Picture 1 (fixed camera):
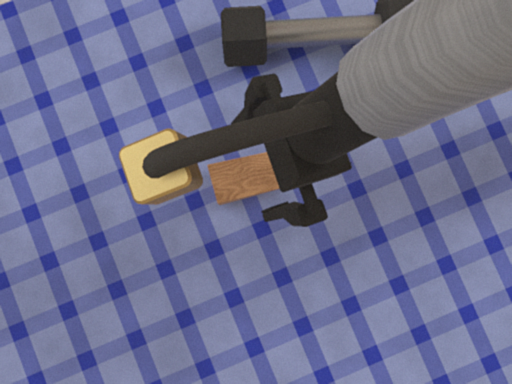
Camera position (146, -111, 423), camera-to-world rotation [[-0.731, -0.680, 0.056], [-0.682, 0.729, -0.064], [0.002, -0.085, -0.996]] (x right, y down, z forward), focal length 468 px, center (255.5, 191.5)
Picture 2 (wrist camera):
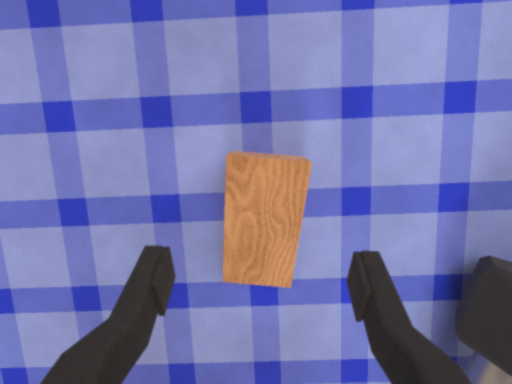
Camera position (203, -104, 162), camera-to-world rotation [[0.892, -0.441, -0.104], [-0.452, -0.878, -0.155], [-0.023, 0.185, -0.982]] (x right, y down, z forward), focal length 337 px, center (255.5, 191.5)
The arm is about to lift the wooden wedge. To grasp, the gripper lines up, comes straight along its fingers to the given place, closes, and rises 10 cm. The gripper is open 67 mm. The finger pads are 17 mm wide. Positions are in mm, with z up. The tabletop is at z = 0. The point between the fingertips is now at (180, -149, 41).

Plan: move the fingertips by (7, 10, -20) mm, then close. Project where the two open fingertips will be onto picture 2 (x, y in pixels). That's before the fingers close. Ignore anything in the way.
(187, 217) and (342, 221)

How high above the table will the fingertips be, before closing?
20 mm

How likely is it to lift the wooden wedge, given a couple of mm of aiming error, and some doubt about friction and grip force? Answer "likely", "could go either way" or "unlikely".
unlikely

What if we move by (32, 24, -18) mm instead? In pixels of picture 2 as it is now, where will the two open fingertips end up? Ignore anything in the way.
(223, 163) and (386, 166)
